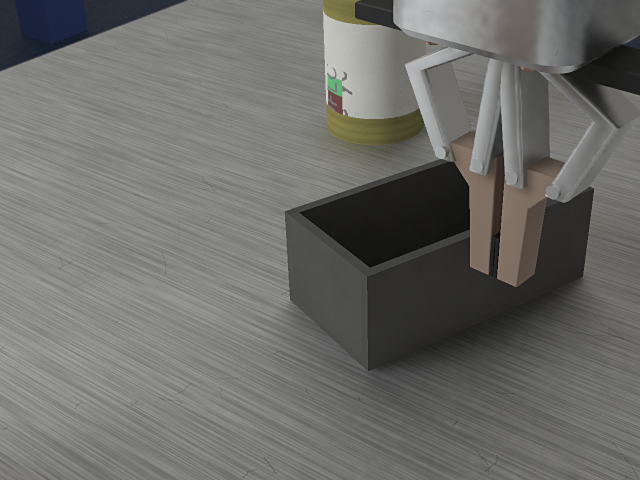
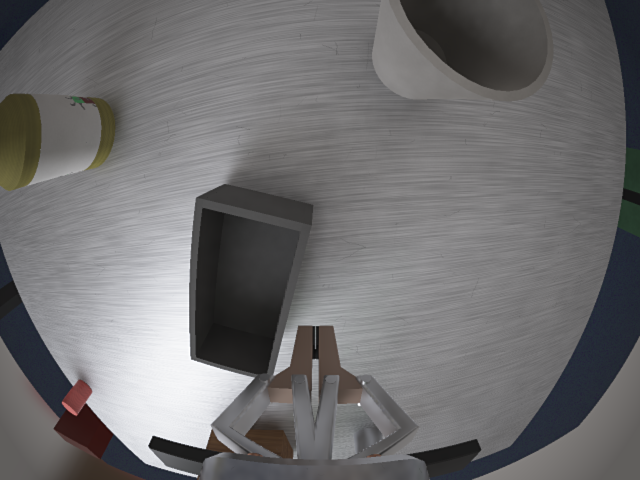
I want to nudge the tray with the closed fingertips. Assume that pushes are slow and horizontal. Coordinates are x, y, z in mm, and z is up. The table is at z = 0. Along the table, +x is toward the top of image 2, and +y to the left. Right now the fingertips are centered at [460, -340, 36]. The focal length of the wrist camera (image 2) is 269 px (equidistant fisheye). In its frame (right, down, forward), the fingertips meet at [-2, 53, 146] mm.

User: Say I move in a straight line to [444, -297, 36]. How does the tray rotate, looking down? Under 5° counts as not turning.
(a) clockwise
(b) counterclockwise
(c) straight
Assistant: a

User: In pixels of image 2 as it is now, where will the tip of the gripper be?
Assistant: [246, 349]

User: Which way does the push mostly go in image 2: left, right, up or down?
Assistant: left

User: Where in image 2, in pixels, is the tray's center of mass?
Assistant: [247, 284]

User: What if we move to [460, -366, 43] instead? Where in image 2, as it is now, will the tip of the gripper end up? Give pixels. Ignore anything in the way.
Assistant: [364, 340]

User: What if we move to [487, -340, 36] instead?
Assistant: [315, 293]

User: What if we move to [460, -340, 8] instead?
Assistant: [316, 305]

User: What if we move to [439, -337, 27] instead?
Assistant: [311, 347]

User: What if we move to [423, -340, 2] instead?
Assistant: [316, 340]

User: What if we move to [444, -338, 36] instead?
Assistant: [313, 352]

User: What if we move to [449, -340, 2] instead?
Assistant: [316, 313]
